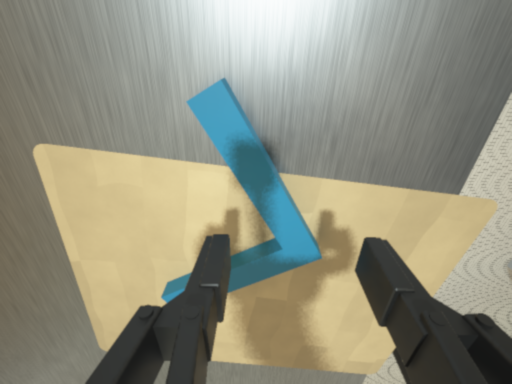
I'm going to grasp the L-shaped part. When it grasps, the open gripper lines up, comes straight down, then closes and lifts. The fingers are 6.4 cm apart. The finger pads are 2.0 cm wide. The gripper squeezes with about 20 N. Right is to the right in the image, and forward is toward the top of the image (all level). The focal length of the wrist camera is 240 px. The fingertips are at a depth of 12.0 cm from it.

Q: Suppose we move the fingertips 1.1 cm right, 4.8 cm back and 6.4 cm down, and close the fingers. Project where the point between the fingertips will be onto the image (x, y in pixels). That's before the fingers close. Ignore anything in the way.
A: (293, 242)

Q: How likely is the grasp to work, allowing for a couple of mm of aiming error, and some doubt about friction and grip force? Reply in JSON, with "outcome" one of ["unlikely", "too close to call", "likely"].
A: {"outcome": "too close to call"}

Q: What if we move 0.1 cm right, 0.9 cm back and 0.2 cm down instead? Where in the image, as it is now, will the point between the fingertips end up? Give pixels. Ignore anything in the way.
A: (294, 264)

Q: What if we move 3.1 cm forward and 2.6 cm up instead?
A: (310, 240)

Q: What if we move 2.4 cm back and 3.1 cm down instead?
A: (285, 247)
